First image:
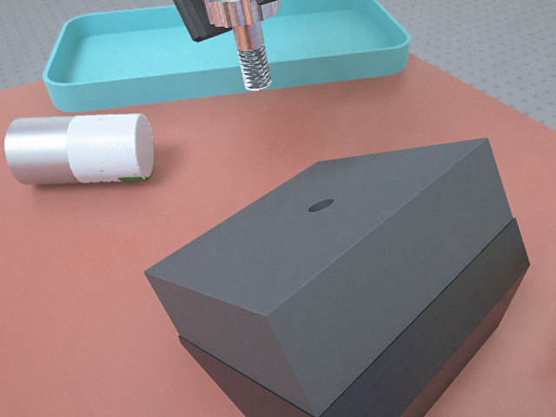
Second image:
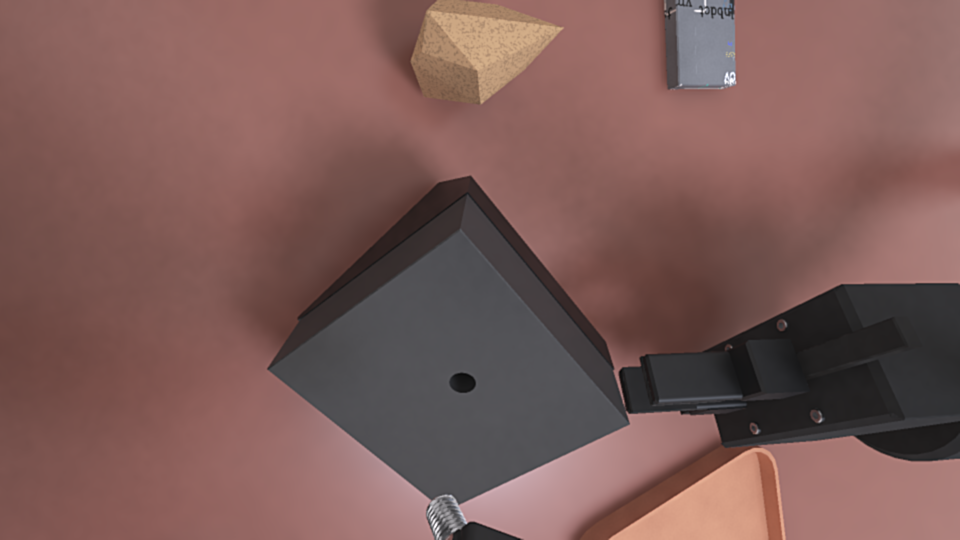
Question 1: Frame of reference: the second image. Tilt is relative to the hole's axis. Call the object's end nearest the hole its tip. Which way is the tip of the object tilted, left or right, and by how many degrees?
Left, 22 degrees

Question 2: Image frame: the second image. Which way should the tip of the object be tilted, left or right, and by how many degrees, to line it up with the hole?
Right, 22 degrees

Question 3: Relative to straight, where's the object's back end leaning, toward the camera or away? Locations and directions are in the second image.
It's leaning toward the camera.

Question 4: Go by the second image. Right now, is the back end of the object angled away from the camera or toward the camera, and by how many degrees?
Toward the camera, 17 degrees

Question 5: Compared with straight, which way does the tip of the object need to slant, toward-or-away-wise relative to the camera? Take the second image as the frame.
Toward the camera

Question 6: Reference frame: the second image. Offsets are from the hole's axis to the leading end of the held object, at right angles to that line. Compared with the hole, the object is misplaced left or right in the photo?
Left

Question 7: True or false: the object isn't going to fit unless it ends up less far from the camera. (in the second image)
True
